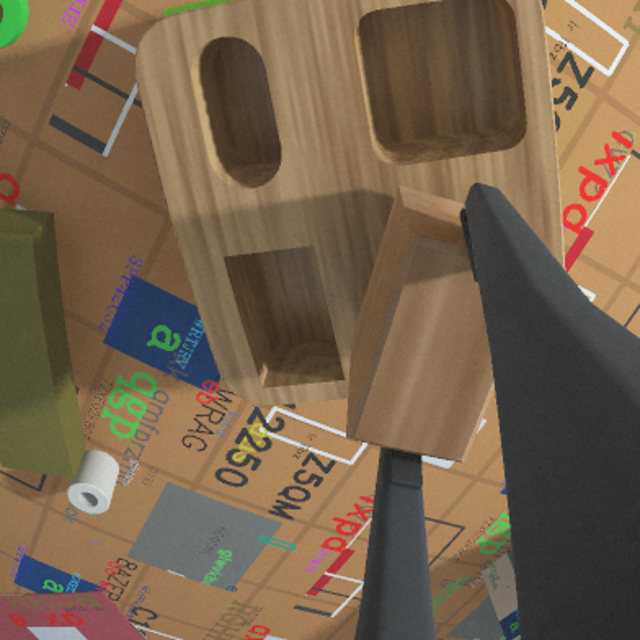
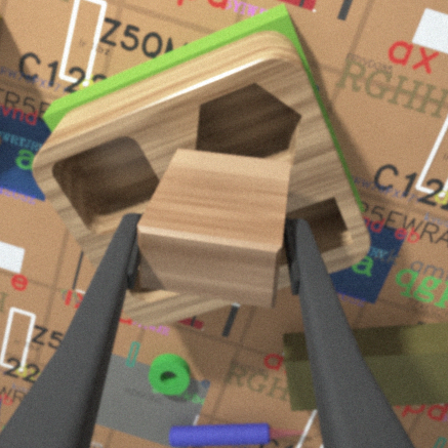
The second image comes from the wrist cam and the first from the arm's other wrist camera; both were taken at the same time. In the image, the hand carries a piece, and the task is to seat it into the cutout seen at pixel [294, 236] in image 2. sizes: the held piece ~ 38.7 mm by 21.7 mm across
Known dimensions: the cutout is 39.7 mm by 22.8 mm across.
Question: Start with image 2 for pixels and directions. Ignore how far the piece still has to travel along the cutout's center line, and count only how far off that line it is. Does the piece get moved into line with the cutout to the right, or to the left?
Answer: right
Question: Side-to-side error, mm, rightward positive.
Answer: -20 mm
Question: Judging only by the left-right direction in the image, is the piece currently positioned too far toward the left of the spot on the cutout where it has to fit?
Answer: Yes
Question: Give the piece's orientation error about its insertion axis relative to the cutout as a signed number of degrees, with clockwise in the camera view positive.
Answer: 26°
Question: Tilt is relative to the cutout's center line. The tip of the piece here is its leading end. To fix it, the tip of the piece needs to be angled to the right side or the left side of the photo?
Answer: It needs to be angled to the left side.
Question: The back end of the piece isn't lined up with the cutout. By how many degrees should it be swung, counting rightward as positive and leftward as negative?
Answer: +9°
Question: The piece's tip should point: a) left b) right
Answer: a
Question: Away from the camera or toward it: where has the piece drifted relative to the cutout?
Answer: Toward it
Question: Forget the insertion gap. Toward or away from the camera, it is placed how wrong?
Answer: Too much toward the camera
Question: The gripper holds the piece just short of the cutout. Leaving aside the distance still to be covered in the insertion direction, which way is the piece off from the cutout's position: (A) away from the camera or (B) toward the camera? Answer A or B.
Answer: B
